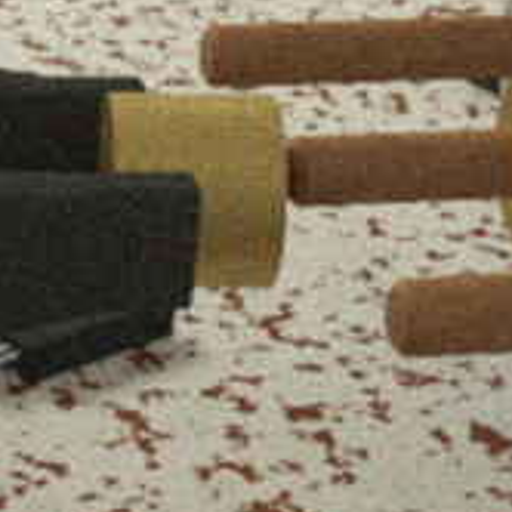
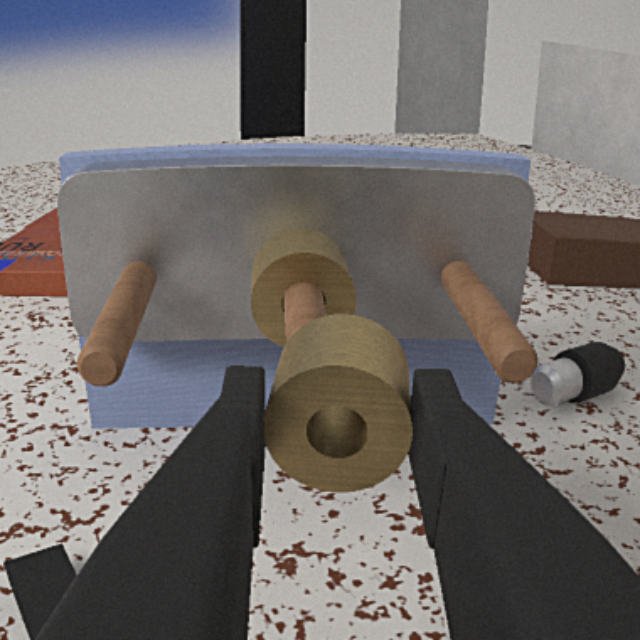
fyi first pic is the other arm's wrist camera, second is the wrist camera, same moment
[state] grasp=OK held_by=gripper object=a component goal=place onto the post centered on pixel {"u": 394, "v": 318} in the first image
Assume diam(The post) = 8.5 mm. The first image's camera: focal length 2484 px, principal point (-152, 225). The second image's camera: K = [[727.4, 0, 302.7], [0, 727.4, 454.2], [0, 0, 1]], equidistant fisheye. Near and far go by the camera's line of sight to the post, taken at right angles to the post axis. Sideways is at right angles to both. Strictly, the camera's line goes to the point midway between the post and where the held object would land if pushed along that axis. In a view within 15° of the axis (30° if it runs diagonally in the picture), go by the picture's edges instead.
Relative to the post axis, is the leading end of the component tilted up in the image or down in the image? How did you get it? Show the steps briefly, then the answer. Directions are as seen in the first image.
Leading end at (272, 191)
10 mm back along its center line: (185, 190)
If it were straight, that would be at (187, 194)
The difference has a component of 4.4 px up in the image
At about 8.68 px/mm, that's 4.4 / 8.68 = 0.5 mm
Its rear end leans asin(0.5 / 10) = 3° that way, so its leading end points down in the image
So: down
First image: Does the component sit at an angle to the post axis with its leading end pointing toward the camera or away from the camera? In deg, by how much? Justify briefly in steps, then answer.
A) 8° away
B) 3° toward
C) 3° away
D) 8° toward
Leading end at (272, 191)
10 mm back along its center line: (185, 190)
If it were straight, that would be at (187, 194)
The difference has a component of 3.1 px away from the camera
At about 2.27 px/mm, that's 3.1 / 2.27 = 1.4 mm
Its rear end leans asin(1.4 / 10) = 8° that way, so its leading end points toward the camera
So: D
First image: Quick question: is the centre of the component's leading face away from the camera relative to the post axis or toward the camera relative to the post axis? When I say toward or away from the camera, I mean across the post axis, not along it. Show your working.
The first image: leading end at (272, 191), post at (394, 318)
The second image: leading end at (343, 373), post at (518, 365)
Let g be the gap along the axis, d the offset away from the first image's camera, and s the offset downward in the first image
s ≈ -14.5 mm
In the first image it looks 13.0 mm out along the axis: 0.94 g + 0.33 d + 0.01 s = 13.0
In the second image it looks -25.4 mm across the axis (right is positive): -0.98 d - 0.22 s = -25.4
Solving: g = 3.7 mm, d = 29.2 mm
So: away
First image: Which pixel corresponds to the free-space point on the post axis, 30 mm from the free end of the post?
(111, 332)
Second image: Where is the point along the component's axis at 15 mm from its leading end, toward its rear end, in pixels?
(338, 418)
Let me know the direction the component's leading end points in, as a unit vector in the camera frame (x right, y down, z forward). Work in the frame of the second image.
[0.10, -0.56, 0.82]
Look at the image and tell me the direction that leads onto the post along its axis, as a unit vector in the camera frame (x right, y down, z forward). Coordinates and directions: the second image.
[-0.05, -0.55, 0.83]
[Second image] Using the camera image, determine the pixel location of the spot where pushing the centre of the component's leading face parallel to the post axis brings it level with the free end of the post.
(341, 364)
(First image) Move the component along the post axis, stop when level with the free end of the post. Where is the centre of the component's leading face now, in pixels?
(301, 190)
